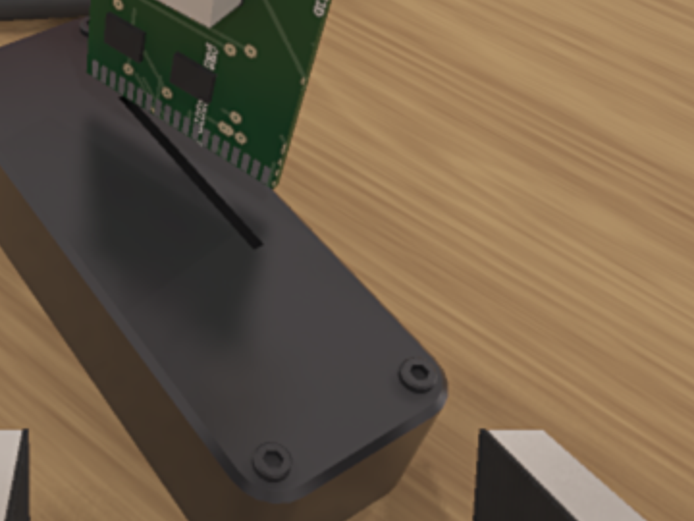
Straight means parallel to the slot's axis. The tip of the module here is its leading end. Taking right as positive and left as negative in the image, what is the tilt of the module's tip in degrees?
-2°
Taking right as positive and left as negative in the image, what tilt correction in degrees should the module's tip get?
2°
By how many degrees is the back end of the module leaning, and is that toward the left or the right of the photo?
2°, toward the right.
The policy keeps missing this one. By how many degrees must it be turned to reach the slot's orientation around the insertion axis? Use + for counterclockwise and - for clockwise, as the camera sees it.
-18°
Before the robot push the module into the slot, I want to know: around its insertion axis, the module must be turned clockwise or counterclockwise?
Clockwise
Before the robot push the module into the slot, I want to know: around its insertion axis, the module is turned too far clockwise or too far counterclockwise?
Too far counterclockwise
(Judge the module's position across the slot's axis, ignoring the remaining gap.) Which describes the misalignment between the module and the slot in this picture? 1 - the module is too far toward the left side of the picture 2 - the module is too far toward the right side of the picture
1
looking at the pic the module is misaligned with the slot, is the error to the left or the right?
to the left
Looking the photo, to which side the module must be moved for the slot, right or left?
Right
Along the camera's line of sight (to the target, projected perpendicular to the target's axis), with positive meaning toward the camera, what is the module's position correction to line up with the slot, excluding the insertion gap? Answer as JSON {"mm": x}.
{"mm": 3.8}
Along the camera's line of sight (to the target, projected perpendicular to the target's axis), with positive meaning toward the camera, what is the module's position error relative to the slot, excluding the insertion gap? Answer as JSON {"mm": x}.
{"mm": -3.8}
